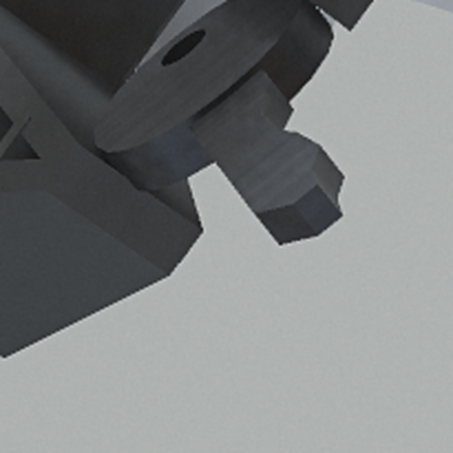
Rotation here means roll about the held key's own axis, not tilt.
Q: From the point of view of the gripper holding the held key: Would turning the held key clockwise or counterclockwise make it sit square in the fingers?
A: clockwise
